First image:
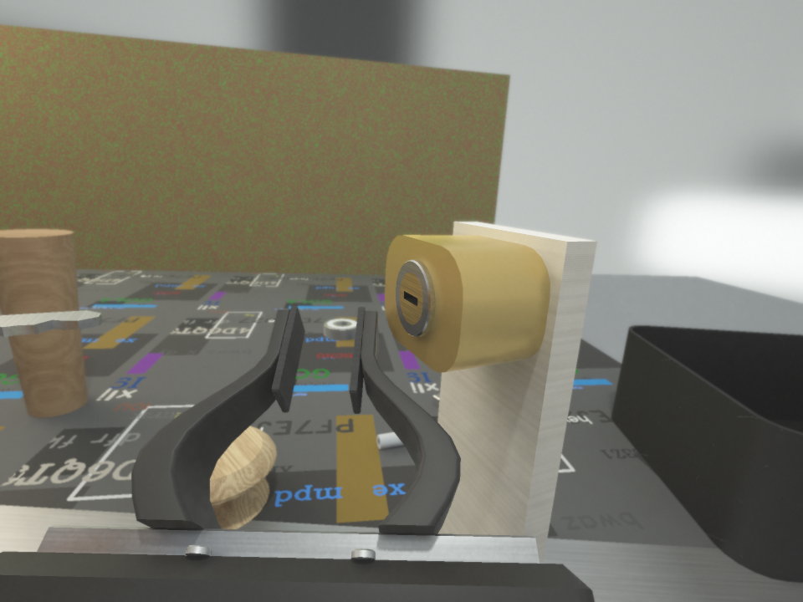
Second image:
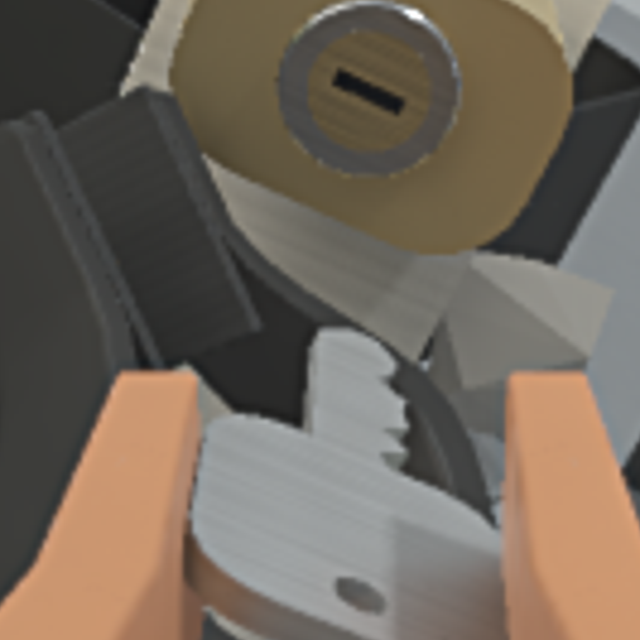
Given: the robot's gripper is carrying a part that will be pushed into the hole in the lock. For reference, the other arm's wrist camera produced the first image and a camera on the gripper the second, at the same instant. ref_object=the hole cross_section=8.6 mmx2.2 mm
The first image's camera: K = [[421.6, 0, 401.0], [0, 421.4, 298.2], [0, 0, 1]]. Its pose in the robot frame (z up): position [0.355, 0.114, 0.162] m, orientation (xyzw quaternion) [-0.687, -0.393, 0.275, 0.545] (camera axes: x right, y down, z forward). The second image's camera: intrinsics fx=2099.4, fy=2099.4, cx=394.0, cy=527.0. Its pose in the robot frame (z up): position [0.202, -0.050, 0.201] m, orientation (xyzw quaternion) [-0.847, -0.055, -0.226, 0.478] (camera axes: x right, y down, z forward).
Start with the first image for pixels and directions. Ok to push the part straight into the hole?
Yes. It's lined up and straight, so slide it straight in.
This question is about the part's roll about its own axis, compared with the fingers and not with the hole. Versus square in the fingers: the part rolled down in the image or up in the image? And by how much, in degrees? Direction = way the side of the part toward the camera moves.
26° down
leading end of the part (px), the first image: [100, 319]
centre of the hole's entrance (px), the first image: [410, 298]
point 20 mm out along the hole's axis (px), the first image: [339, 303]
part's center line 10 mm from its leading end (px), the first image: [38, 323]
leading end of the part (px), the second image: [360, 344]
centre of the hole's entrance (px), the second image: [369, 92]
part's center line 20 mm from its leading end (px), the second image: [356, 452]
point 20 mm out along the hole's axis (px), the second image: [367, 150]
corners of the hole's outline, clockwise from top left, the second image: [339, 67], [407, 99], [398, 116], [330, 84]
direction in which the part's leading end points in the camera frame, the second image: [0.00, -0.49, 0.87]
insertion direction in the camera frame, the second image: [0.00, -0.49, 0.87]
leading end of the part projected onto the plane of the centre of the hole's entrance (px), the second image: [368, 91]
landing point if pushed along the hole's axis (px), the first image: [410, 298]
